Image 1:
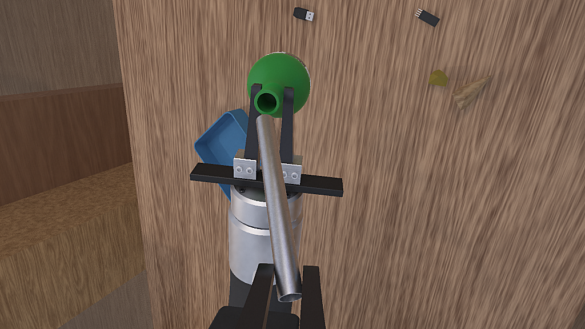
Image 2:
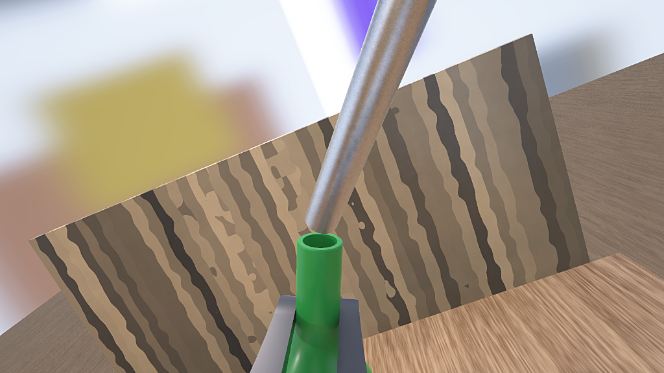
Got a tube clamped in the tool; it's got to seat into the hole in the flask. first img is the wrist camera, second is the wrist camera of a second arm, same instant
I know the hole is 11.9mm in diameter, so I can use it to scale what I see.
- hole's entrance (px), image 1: (266, 102)
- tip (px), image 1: (264, 120)
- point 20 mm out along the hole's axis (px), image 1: (261, 109)
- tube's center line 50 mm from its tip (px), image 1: (275, 190)
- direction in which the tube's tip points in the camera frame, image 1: [-0.16, -0.77, 0.61]
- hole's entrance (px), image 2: (320, 240)
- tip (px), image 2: (321, 220)
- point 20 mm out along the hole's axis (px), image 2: (321, 183)
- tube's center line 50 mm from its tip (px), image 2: (376, 79)
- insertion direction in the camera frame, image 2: [-0.04, 0.96, 0.26]
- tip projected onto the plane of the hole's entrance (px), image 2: (320, 251)
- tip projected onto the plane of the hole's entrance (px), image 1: (267, 116)
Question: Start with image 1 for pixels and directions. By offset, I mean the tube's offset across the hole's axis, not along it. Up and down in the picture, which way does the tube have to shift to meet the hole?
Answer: Up
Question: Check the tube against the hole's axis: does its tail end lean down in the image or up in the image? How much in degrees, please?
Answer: down, 29.4°
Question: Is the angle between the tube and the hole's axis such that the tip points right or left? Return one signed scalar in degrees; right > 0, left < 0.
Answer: -12.0
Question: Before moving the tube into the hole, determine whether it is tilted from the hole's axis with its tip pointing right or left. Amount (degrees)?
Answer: left, 12.0°
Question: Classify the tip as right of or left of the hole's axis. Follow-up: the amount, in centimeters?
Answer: 0.00 cm
